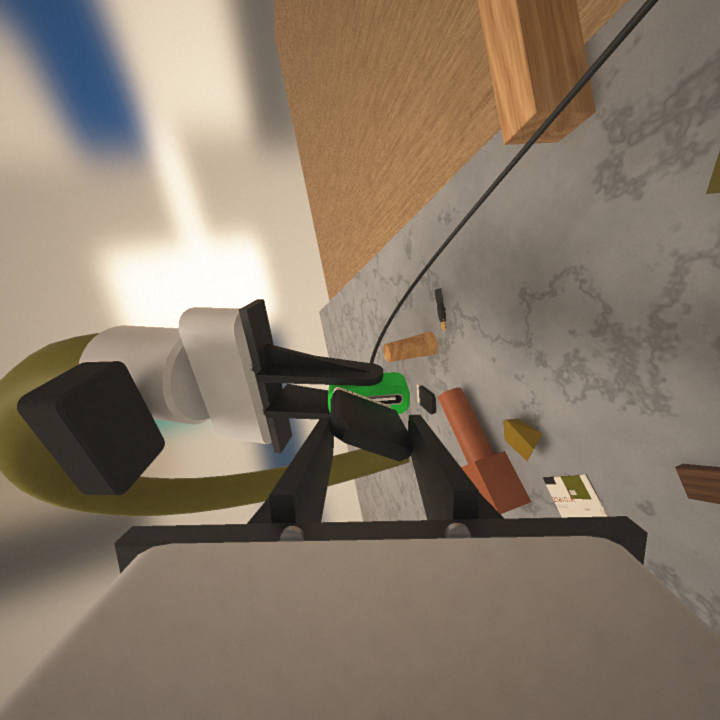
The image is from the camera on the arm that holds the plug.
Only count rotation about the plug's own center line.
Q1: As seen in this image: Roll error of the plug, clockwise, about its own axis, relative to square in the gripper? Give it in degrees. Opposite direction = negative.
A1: 25
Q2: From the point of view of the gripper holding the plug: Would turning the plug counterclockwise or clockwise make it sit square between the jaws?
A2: Counterclockwise
